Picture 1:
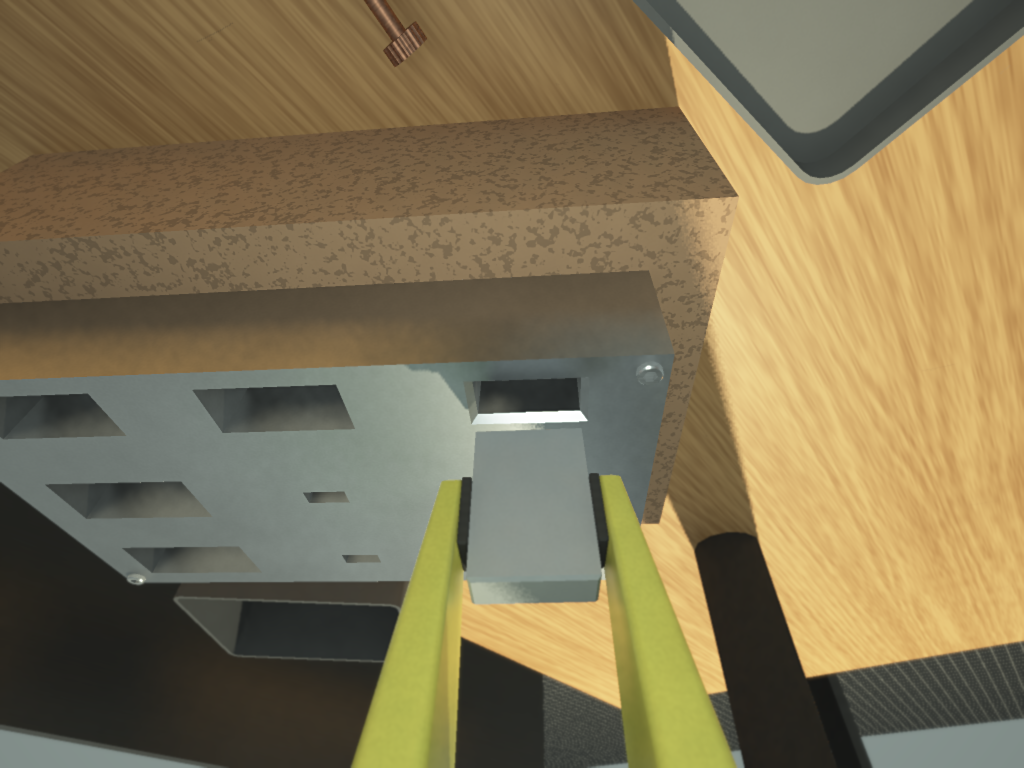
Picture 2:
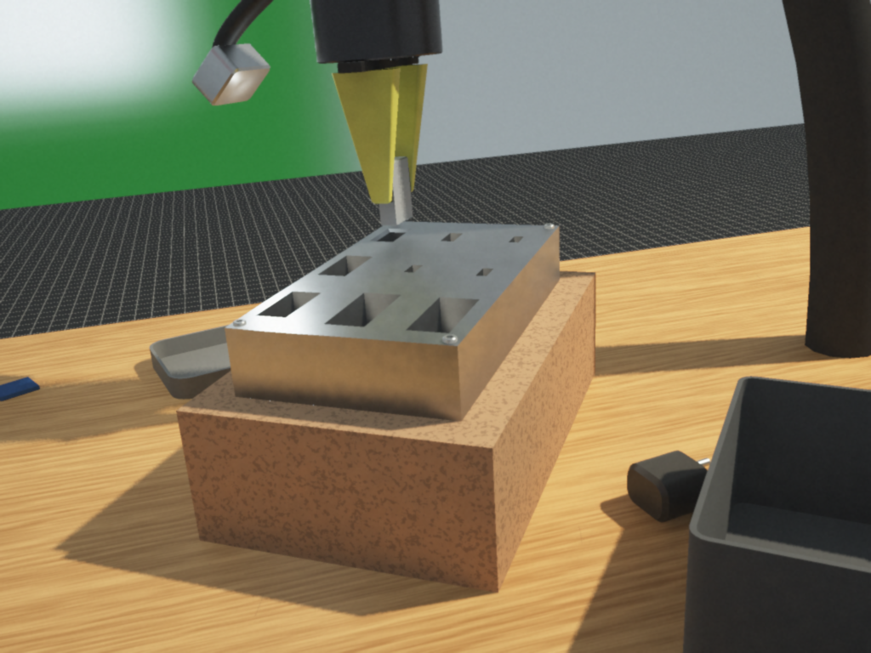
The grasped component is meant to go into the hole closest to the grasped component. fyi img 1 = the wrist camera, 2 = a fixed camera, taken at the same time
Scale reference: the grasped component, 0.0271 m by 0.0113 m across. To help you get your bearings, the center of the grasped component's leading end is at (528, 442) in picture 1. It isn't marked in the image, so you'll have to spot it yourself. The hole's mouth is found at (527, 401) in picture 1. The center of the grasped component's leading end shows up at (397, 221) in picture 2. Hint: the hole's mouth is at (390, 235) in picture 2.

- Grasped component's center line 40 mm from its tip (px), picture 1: (534, 587)
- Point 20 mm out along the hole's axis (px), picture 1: (527, 461)
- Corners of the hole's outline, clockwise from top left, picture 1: (471, 386), (581, 382), (580, 416), (477, 419)
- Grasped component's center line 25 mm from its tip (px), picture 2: (393, 184)
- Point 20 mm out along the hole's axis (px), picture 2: (388, 205)
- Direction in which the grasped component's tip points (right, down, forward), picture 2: [0.08, 0.94, 0.32]
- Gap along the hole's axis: 0.94 cm
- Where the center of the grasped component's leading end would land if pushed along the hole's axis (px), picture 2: (398, 235)
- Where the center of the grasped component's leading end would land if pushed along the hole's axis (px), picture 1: (528, 416)
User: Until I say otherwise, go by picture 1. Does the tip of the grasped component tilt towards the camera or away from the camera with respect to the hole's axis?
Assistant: Away
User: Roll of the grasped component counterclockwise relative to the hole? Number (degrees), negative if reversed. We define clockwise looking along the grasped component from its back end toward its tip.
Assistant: -1
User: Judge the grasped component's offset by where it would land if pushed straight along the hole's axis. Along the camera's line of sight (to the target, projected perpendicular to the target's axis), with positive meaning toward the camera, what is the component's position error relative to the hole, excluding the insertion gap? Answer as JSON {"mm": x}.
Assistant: {"mm": -5.7}
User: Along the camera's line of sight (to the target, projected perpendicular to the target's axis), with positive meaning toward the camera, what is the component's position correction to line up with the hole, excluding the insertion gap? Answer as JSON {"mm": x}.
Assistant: {"mm": 5.7}
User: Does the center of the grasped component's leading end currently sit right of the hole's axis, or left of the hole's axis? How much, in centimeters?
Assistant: Right, 0.04 cm
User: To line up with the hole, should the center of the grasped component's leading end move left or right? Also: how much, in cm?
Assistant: Left, 0.04 cm
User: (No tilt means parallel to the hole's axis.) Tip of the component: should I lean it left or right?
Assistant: Right.
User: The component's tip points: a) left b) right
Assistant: a
